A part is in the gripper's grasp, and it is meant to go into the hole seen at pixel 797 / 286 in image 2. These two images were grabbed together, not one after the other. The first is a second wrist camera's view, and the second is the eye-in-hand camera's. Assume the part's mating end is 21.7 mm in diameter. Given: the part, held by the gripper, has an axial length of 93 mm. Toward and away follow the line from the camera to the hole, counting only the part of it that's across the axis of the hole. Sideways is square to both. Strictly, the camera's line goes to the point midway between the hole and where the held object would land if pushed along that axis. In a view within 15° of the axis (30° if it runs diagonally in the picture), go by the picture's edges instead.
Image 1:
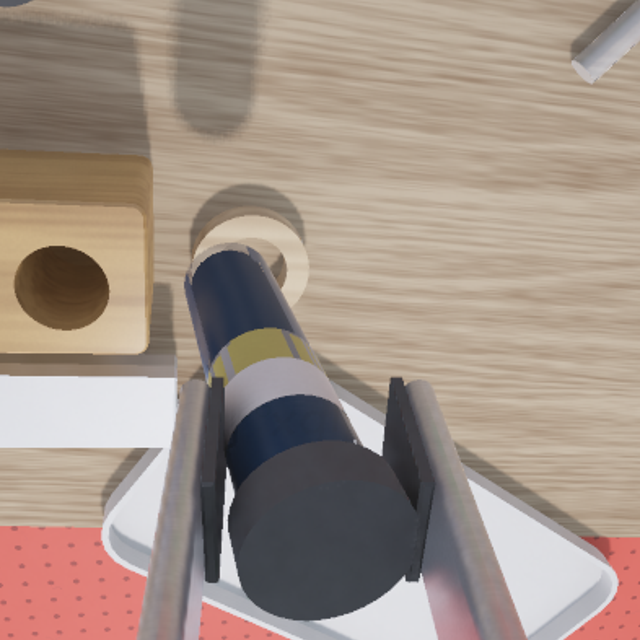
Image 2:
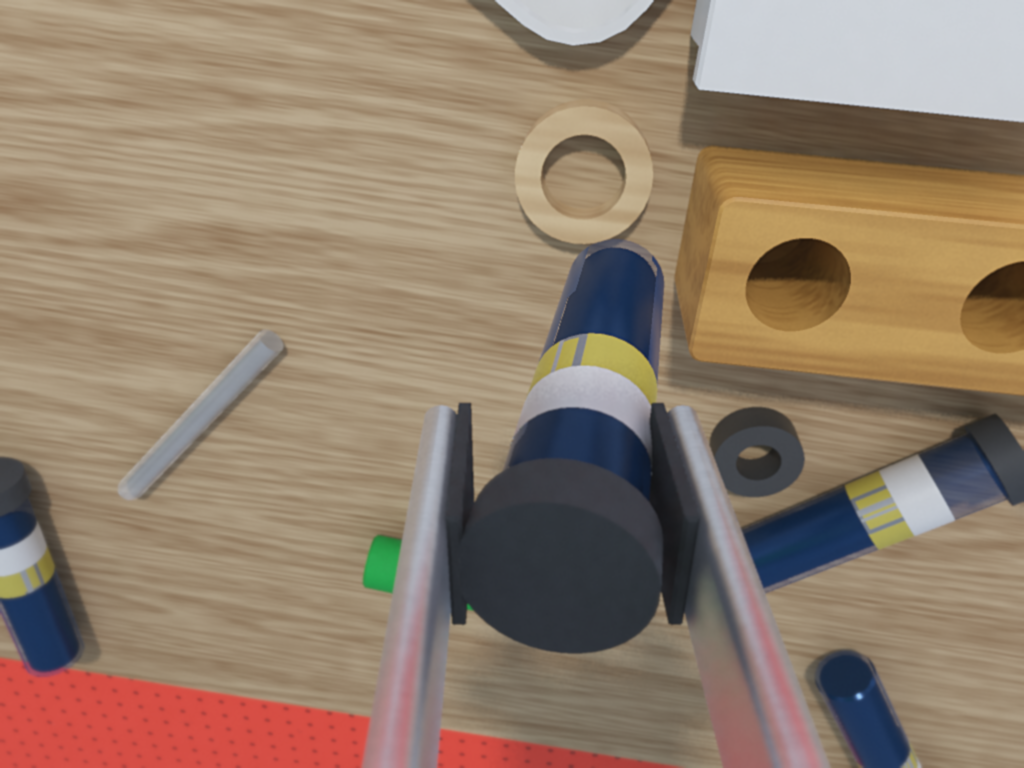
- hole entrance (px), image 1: (62, 289)
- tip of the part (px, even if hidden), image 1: (227, 282)
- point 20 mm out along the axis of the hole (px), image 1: (49, 327)
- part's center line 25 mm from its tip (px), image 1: (245, 328)
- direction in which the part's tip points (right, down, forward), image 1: [-0.20, -0.50, 0.84]
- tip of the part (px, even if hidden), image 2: (615, 283)
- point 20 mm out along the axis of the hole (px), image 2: (819, 326)
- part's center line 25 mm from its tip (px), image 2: (605, 333)
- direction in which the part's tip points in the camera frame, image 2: [0.19, -0.52, 0.83]
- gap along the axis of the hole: 1 mm
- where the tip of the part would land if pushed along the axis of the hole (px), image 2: (615, 281)
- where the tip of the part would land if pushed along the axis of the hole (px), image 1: (227, 280)
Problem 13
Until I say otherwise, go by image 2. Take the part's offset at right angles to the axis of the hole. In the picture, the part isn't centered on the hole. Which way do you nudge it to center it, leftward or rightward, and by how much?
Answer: Rightward, 38 mm
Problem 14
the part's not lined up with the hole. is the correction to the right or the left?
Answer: to the right
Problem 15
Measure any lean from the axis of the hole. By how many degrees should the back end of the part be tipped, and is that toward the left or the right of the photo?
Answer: 5°, toward the right.
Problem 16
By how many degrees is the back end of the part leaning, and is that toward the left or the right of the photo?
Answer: 5°, toward the left.
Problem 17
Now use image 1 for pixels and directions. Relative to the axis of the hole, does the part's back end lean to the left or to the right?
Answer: right
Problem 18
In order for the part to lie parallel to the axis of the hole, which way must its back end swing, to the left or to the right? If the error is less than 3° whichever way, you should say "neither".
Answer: left
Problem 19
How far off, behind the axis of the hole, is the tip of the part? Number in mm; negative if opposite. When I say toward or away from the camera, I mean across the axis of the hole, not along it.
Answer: -8
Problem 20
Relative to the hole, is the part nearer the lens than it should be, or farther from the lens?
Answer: Nearer
